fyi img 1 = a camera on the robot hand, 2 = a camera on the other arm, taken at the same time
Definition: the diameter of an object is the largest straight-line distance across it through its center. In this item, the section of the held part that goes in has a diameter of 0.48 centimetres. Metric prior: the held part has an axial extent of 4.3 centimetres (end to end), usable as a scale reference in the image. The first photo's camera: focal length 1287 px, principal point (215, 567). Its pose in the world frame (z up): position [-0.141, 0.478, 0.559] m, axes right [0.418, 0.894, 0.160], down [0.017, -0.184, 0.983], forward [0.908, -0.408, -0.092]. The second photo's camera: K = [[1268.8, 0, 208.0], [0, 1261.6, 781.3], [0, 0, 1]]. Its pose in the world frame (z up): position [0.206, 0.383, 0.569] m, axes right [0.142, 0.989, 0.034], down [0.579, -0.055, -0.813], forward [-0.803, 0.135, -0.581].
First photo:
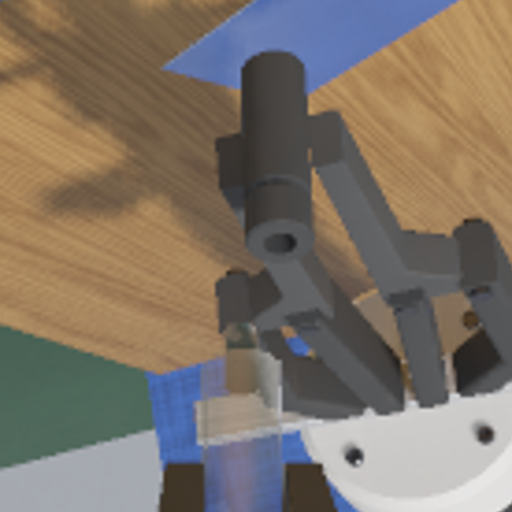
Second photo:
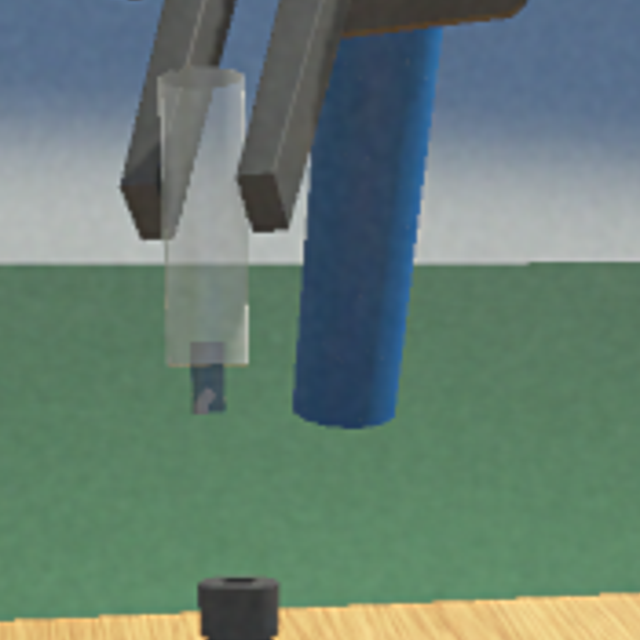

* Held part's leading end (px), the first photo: (240, 330)
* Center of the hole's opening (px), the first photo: (280, 243)
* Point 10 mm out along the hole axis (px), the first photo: (282, 296)
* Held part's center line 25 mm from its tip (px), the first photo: (243, 483)
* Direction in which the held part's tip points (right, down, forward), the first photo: [0.00, -0.92, 0.38]
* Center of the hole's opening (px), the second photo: (238, 580)
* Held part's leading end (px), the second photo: (209, 413)
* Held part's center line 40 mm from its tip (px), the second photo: (201, 99)
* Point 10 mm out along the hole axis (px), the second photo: (238, 507)
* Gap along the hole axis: 22.2 mm
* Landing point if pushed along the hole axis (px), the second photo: (211, 571)
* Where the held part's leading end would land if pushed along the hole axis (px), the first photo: (237, 207)

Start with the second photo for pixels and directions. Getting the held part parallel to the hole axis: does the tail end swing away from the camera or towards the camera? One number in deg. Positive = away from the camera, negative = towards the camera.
0

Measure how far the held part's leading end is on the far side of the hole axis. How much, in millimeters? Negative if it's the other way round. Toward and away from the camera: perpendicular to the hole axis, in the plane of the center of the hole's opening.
10.8

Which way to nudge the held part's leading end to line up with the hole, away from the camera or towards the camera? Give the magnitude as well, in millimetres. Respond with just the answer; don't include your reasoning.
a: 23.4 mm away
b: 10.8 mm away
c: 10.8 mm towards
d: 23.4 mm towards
c
